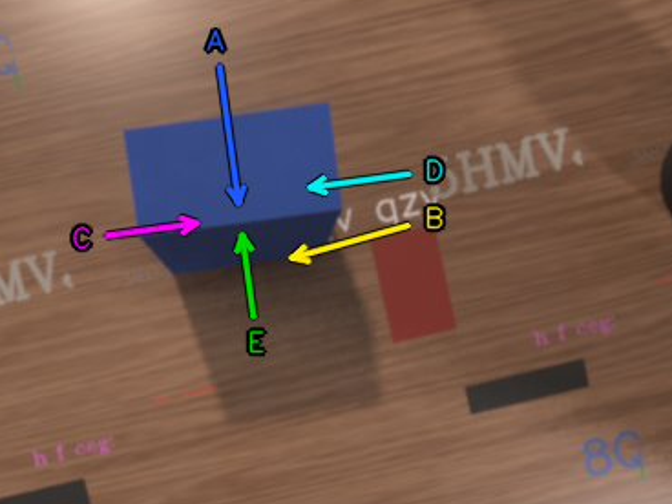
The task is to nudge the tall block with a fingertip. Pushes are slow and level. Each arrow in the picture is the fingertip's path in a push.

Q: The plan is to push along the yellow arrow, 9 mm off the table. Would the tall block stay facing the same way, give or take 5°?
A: No
